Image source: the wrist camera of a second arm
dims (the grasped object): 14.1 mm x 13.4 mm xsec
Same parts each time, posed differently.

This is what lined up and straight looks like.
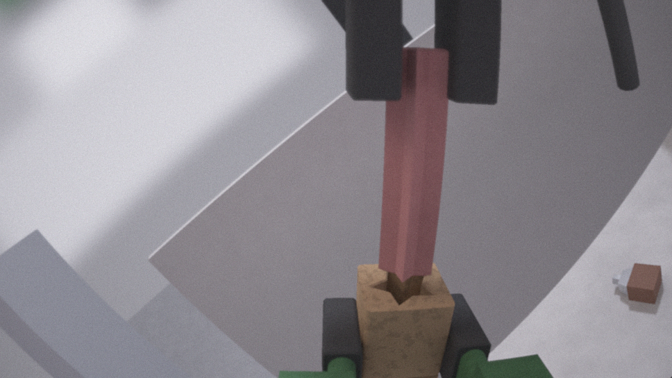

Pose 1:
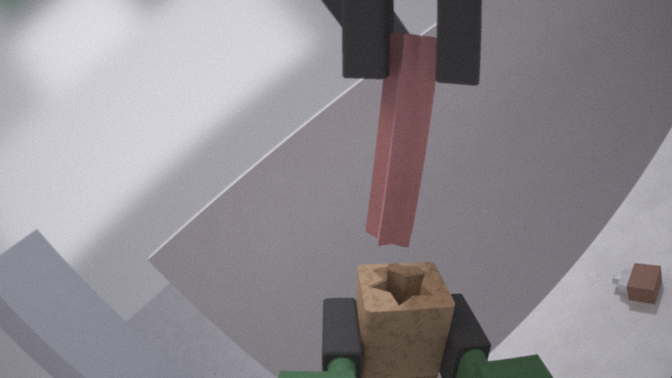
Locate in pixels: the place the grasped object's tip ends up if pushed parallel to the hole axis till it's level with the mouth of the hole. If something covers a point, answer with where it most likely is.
(387, 263)

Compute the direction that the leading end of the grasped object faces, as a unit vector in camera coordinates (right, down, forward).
[-0.07, 0.92, 0.38]

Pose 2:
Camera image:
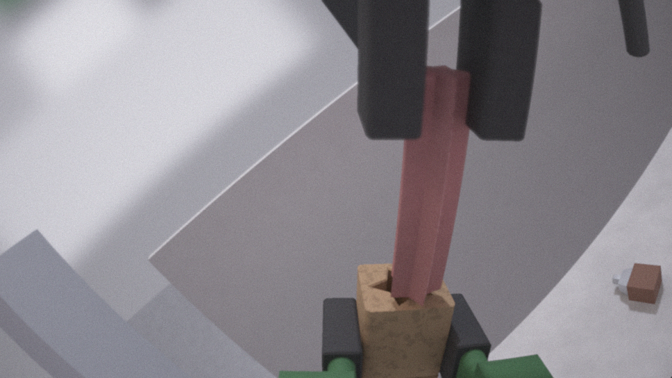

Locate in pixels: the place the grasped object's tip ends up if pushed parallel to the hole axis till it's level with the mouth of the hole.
(412, 292)

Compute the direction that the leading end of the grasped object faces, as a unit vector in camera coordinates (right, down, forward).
[0.02, 0.87, 0.50]
